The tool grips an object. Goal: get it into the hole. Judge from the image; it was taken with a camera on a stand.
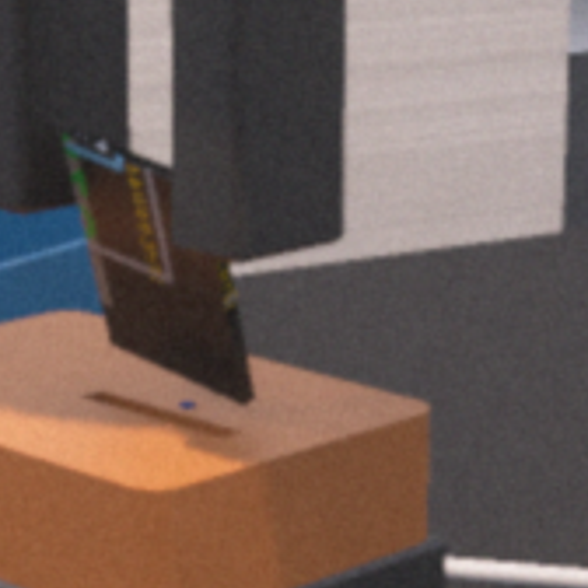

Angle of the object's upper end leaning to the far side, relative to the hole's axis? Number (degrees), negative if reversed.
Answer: -21
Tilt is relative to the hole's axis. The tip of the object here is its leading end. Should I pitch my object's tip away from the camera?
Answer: No.
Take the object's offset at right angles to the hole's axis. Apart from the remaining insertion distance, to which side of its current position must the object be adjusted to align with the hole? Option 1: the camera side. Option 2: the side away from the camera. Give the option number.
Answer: 1
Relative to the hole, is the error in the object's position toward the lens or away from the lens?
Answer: Away from the lens
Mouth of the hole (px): [159, 414]
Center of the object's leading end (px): [181, 372]
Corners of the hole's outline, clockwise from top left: [79, 396], [102, 390], [243, 432], [221, 438]
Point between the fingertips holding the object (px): [150, 222]
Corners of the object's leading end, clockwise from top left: [110, 346], [122, 337], [255, 399], [244, 408]
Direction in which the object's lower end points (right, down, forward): [0.11, 0.79, 0.61]
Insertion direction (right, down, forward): [-0.02, 0.96, 0.28]
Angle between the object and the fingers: 23°
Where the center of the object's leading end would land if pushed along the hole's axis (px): [182, 401]
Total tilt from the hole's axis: 23°
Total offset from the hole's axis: 6.4 mm
